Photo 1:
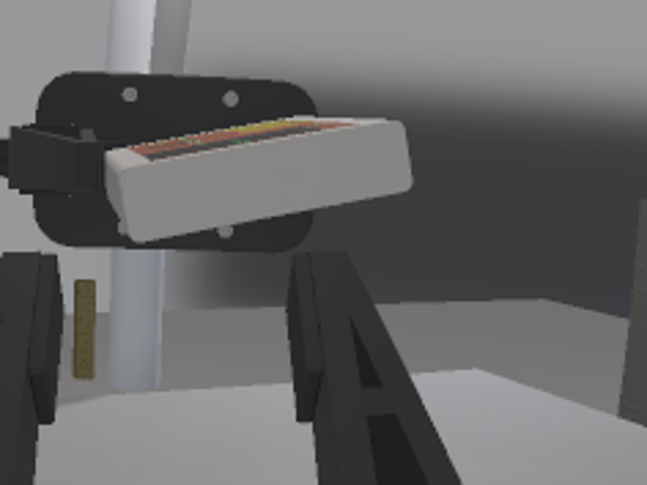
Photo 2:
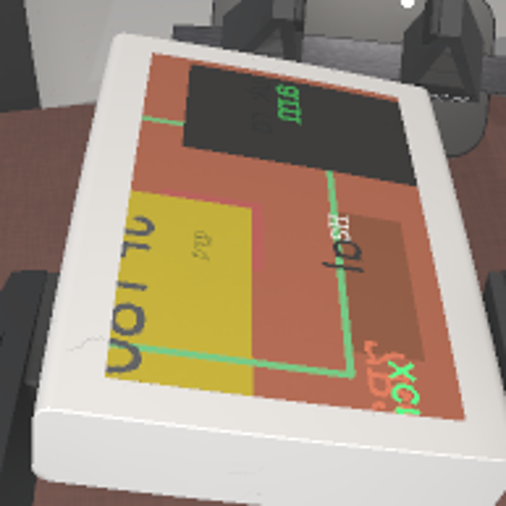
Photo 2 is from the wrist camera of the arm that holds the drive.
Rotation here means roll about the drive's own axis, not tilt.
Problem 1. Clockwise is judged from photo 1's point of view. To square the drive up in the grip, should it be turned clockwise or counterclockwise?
clockwise
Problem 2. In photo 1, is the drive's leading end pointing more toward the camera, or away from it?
toward
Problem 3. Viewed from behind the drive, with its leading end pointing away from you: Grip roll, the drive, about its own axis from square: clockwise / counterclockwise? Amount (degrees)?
clockwise, 13 deg
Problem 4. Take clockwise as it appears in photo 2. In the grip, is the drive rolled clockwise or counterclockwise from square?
clockwise
